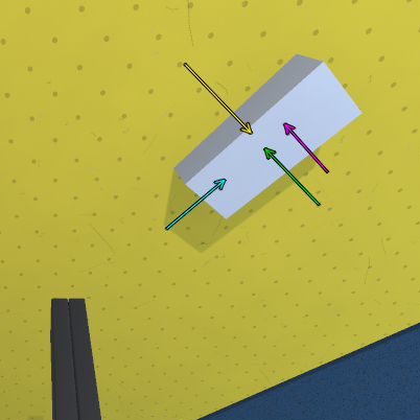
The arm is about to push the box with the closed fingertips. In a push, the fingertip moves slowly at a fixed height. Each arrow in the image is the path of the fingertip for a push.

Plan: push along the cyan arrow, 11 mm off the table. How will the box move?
It slides along with almost no turn.
